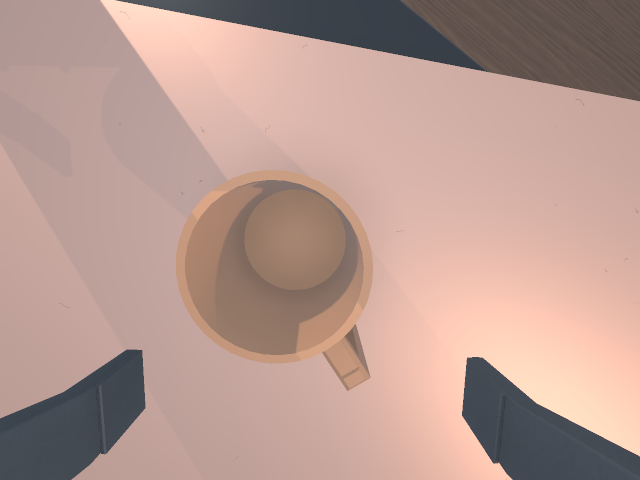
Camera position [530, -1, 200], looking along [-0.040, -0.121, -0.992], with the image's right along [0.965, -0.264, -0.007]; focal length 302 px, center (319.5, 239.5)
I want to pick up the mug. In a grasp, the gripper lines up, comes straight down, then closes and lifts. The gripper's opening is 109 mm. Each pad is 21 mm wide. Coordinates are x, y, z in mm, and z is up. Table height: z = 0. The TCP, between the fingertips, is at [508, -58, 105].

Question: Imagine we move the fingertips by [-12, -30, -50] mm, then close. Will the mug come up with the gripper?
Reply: No.

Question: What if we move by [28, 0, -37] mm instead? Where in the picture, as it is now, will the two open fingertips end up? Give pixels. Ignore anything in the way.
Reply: [248, 317] and [486, 322]

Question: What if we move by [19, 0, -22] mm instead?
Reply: [219, 336] and [484, 342]

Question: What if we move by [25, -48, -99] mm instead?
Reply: [287, 349] and [446, 352]
